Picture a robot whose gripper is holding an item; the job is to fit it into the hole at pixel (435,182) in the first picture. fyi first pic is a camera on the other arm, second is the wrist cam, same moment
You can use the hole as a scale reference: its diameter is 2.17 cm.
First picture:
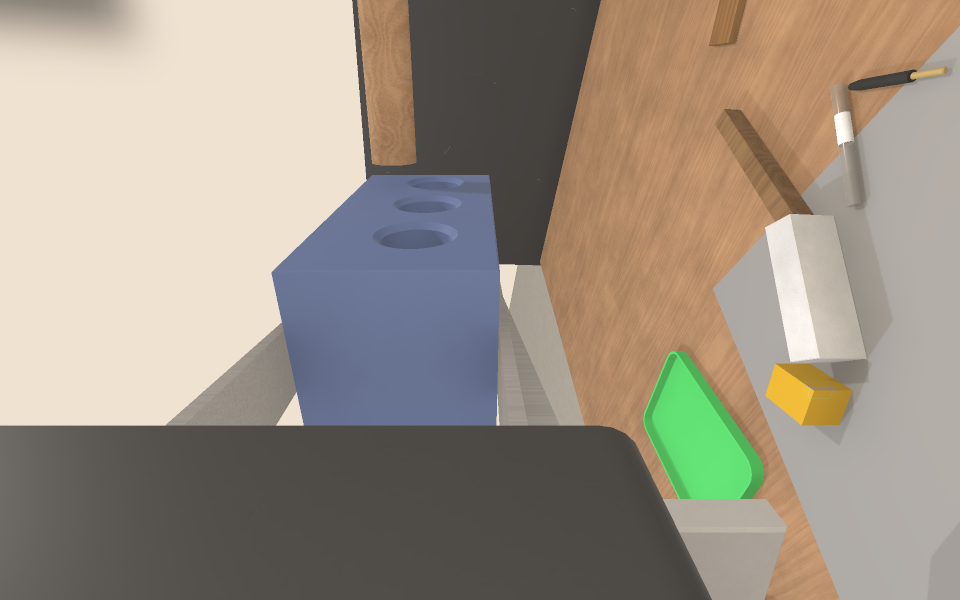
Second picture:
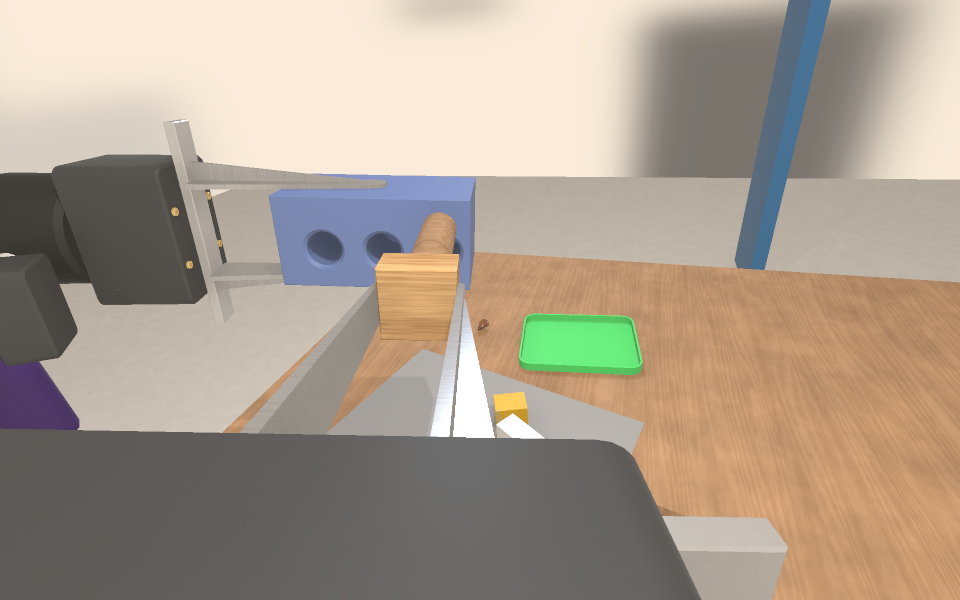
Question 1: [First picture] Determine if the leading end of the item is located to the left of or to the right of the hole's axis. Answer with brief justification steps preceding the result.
Tip at (394, 162), hole at (435, 182)
Gap along the axis ≈ 8.9 mm
Pushed straight in, it lands at (396, 182)
Its miss has a component of 39.6 px left
Scale that way ≈ 2.25 px/mm
Offset = 39.6 / 2.25 = 17.6 mm
Answer: Left

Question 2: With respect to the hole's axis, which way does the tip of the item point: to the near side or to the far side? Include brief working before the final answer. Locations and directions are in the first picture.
If it were straight, the item would be seen about 80° from end-on
It's seen about 82° from end-on
Its back end leans 82 - 80 = 2° to the far side, so its tip points to the near side
Answer: Near side
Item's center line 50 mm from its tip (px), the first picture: (385, 32)
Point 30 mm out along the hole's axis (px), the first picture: (432, 110)
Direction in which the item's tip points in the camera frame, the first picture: [0.00, 0.92, 0.40]
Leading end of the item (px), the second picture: (439, 229)
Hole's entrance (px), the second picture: (442, 252)
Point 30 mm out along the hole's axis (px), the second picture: (436, 272)
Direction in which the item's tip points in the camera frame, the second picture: [0.01, -0.42, 0.91]
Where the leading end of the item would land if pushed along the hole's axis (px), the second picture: (441, 224)

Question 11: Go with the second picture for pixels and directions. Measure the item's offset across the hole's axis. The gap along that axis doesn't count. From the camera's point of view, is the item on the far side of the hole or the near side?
The near side

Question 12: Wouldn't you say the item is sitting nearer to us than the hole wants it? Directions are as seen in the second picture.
Yes
